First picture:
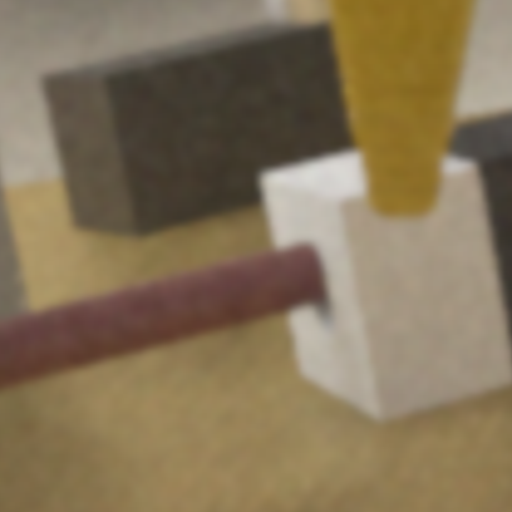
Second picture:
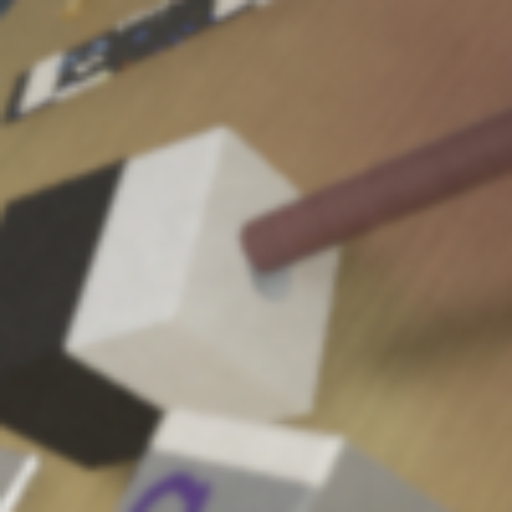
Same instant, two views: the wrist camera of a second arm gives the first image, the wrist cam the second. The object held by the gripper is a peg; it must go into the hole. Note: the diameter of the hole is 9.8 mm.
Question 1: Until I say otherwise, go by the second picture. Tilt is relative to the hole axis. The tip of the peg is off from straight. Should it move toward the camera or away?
away

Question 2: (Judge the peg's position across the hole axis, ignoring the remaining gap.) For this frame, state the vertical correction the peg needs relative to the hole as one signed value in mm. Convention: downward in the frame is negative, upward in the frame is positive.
-3.6 mm

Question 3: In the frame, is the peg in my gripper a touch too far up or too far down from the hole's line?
up
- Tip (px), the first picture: (313, 272)
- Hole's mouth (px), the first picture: (319, 295)
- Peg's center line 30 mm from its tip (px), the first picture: (90, 331)
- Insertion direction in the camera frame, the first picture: [0.92, -0.23, 0.32]
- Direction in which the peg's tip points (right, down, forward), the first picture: [0.88, -0.23, 0.41]
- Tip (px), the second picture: (259, 247)
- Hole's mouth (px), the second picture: (270, 269)
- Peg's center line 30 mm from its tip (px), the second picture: (438, 171)
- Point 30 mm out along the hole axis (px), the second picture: (448, 215)
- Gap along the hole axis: 0.06 cm
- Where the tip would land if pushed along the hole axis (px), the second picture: (256, 248)
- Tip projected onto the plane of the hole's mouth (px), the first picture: (318, 270)
